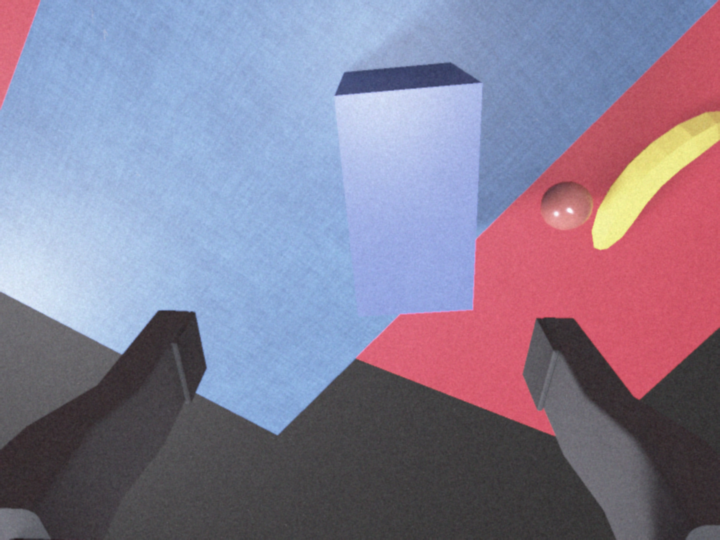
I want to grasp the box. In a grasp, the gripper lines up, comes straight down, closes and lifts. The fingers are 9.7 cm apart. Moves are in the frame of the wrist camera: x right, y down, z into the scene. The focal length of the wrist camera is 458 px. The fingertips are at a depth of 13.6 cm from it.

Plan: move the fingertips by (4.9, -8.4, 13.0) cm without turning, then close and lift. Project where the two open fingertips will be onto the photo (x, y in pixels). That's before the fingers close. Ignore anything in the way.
(362, 162) and (530, 165)

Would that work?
No

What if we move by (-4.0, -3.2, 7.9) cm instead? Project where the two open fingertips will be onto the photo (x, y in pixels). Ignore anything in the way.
(174, 247) and (380, 250)

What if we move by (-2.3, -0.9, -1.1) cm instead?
(104, 311) and (457, 318)

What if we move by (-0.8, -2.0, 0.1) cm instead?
(176, 273) and (501, 279)

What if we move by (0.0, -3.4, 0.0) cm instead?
(201, 227) and (528, 232)
